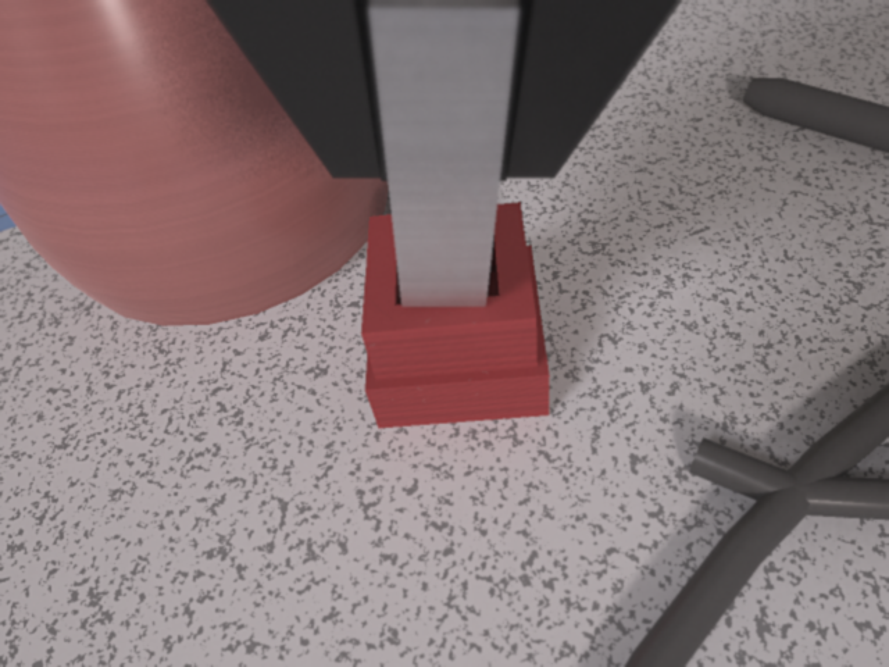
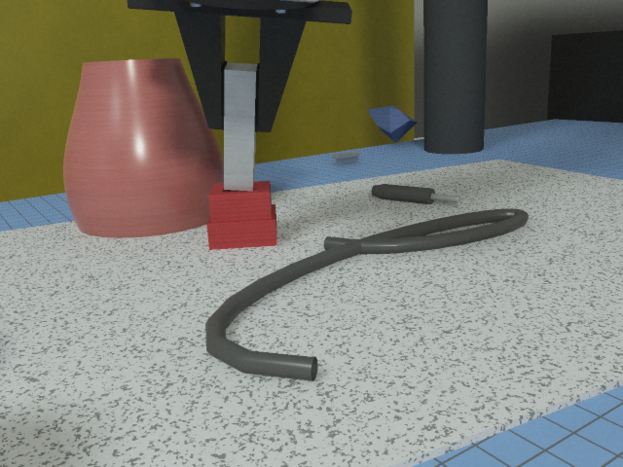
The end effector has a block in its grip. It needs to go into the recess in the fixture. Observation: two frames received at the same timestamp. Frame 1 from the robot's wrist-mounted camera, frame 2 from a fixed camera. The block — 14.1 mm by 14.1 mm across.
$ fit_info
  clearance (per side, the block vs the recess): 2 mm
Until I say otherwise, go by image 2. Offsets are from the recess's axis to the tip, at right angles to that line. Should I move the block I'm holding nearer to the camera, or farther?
I should move it farther.
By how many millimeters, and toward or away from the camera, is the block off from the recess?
4.4 mm toward the camera.
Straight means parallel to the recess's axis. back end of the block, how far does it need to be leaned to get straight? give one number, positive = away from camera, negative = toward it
+13°
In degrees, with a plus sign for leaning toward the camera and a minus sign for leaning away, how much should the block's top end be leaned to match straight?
-13°
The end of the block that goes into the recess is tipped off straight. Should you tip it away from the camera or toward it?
toward
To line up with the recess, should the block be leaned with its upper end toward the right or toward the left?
Its upper end should be leaned toward the left.
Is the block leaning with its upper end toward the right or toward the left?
Its upper end is leaning toward the right.
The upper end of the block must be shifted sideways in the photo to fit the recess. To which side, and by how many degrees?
Left, 5°
